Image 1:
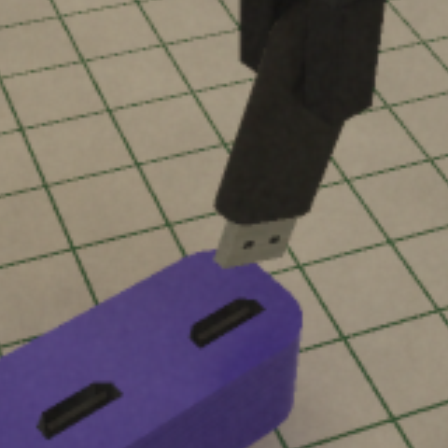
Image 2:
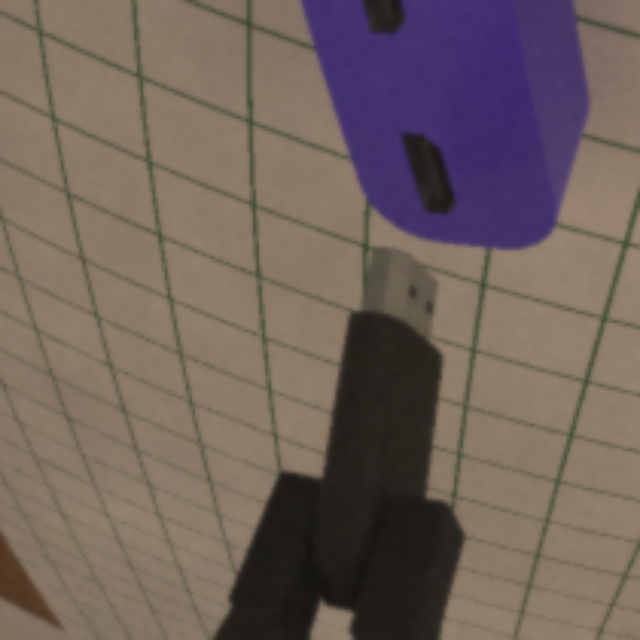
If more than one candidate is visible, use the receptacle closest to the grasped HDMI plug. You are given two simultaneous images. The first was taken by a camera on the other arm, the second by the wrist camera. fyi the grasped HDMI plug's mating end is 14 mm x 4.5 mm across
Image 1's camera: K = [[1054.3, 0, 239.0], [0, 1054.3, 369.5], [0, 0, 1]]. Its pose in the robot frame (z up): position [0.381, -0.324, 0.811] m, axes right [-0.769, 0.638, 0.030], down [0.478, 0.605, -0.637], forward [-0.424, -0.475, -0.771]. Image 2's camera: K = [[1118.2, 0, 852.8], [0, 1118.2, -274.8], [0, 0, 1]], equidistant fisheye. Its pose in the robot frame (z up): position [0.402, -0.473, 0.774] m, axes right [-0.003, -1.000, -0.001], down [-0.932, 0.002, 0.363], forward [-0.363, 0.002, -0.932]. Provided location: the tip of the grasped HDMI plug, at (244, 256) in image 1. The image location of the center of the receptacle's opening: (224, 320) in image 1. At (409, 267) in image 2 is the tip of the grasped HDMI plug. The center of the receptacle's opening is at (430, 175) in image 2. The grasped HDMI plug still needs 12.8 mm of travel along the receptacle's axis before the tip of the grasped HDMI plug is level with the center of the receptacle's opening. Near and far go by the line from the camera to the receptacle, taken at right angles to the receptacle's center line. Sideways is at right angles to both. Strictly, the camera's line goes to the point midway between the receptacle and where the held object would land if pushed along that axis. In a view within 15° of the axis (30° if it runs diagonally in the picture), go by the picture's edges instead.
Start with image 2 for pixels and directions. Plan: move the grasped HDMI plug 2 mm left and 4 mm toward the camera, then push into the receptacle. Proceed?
Not yet. Tilt the grasped HDMI plug's back end 11 degrees left and 19 degrees toward the camera, pivoting on its tip. Then make that move, and slide it straight in.
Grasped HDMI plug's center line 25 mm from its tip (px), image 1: (294, 119)
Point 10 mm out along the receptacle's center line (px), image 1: (225, 279)
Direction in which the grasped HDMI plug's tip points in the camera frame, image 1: [-0.30, 0.78, 0.55]
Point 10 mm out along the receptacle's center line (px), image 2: (407, 229)
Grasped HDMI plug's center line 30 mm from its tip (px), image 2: (375, 497)
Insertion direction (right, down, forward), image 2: [0.00, -0.36, 0.93]
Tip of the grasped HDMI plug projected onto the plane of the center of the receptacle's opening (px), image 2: (437, 197)
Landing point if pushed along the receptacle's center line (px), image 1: (242, 309)

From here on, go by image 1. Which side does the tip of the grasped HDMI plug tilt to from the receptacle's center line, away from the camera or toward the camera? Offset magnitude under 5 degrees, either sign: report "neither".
Toward
